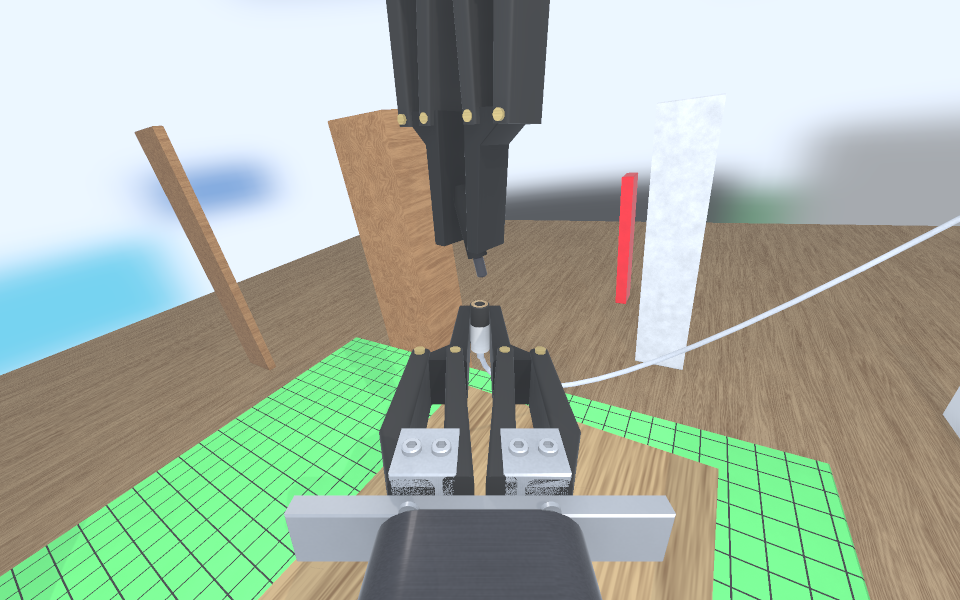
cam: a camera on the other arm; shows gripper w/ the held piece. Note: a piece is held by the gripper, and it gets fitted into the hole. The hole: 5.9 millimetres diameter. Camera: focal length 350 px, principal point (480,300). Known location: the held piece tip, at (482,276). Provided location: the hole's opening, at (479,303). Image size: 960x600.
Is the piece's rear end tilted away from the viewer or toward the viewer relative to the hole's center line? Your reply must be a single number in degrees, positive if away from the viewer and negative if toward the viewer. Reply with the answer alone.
11
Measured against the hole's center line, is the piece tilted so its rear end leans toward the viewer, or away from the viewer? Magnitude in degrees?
11° away
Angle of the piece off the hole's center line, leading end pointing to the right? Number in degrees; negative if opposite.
13
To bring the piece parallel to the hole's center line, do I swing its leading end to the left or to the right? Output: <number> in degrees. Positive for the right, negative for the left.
-13
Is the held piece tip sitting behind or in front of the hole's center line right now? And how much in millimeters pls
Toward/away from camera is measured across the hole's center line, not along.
1 mm in front
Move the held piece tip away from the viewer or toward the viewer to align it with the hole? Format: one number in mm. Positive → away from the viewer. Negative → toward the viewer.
1
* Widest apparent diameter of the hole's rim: 11 px
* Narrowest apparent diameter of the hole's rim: 5 px
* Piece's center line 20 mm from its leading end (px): (473,239)
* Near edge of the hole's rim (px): (479,306)
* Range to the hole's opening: 19.3 cm
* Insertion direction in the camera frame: [0.01, 0.90, 0.43]
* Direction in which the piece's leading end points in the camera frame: [0.24, 0.94, 0.24]
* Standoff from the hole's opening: 17 mm
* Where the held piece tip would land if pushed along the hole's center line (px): (482,304)
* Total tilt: 17°
